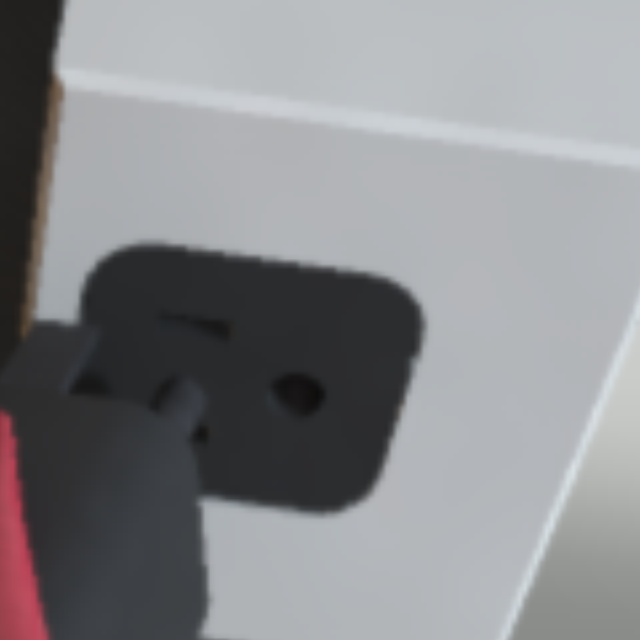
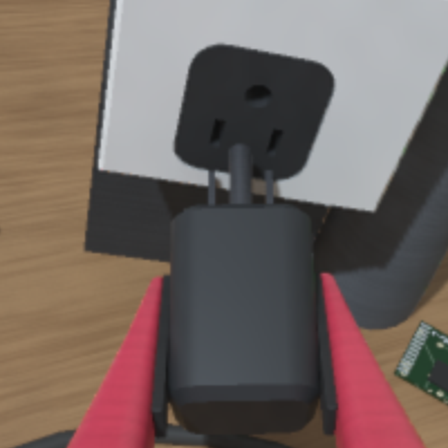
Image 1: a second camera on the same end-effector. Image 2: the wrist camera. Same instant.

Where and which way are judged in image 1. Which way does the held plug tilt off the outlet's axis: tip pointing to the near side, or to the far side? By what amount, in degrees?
near side, 1.5°
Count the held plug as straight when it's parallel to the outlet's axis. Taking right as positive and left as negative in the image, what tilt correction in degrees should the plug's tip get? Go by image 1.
-15.6°
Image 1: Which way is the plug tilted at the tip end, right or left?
Right
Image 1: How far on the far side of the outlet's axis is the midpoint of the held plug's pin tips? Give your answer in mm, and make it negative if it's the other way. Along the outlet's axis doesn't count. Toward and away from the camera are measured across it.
-1.2
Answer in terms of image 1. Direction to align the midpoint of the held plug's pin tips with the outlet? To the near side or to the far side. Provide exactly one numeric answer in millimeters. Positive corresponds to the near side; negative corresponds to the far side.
-1.2
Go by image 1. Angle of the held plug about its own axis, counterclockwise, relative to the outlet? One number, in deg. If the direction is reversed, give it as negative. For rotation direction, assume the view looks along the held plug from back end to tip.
13.7
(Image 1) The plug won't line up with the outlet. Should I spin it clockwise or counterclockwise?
Spin it 13.7° clockwise.
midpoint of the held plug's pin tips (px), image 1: (125, 386)
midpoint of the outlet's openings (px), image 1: (235, 387)
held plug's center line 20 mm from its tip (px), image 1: (51, 518)
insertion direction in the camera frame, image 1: [0.11, -0.71, 0.69]
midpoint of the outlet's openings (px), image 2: (251, 119)
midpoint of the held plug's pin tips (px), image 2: (240, 164)
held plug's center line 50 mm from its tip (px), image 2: (244, 381)
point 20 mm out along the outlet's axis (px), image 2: (255, 183)
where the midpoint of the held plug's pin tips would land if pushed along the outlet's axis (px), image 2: (240, 157)
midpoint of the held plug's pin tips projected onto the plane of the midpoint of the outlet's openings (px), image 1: (127, 371)
